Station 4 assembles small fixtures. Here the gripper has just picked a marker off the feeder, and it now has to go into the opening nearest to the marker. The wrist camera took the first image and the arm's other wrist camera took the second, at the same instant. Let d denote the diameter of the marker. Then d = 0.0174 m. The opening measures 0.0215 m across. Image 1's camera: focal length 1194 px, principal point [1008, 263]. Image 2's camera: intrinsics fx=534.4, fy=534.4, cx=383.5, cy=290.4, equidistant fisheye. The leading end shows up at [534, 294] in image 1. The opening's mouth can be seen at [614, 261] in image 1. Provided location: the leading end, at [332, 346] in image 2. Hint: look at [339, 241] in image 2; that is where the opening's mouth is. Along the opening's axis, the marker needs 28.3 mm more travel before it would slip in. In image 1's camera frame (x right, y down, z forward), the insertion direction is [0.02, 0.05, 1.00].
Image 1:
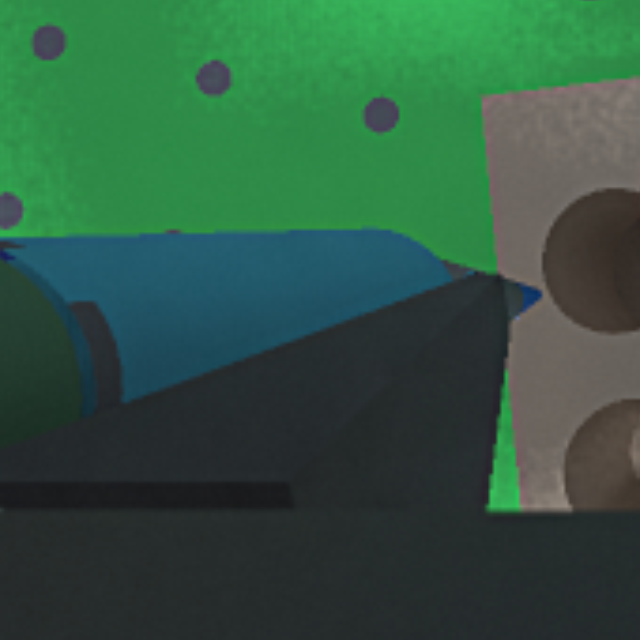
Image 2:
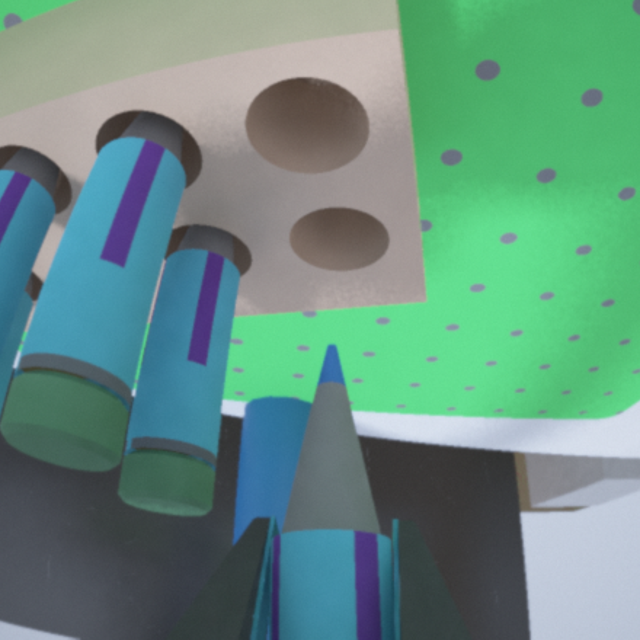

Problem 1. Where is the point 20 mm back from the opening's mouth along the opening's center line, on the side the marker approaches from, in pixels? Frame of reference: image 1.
[561, 253]

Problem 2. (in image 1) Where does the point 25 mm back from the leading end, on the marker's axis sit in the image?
[427, 312]

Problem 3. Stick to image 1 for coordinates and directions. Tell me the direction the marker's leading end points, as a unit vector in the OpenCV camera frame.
[0.04, -0.04, 1.00]

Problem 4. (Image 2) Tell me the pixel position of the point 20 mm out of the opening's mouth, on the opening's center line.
[336, 322]

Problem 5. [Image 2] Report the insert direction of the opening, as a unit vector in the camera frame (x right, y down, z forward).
[-0.02, -0.83, 0.56]

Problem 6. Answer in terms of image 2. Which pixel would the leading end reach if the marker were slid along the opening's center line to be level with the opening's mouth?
[337, 224]

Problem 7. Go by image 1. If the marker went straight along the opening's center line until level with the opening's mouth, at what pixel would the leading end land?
[615, 298]

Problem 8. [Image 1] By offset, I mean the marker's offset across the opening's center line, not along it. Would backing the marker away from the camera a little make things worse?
No

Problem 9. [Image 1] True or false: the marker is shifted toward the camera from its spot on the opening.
True

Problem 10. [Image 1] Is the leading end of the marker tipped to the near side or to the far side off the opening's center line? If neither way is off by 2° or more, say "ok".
ok

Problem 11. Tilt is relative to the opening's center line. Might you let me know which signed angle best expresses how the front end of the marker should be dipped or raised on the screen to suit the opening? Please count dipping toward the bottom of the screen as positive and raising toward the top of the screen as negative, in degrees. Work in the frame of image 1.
+5°

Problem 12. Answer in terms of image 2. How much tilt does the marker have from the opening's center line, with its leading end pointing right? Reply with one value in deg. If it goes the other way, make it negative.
-1
